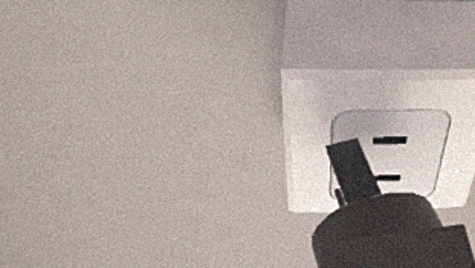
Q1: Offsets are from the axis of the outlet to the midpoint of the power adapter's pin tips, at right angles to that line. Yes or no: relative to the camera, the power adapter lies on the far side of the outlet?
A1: No
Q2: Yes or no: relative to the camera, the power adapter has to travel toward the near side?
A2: No
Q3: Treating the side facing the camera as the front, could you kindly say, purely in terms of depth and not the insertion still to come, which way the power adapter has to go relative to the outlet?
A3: Toward the back
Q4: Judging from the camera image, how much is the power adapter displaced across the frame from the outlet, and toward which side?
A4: 8.8 mm toward the left
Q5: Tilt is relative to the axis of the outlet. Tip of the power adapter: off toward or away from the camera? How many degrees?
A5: Away, 3°
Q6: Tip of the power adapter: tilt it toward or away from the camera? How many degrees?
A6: Toward, 3°
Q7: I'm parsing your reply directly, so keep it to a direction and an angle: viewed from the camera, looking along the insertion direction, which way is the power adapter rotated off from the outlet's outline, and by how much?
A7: counterclockwise 8°
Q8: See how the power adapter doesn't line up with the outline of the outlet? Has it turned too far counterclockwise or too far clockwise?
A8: counterclockwise
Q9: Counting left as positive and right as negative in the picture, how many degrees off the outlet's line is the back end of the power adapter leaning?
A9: -12°
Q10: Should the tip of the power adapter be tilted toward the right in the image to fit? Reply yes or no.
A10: yes
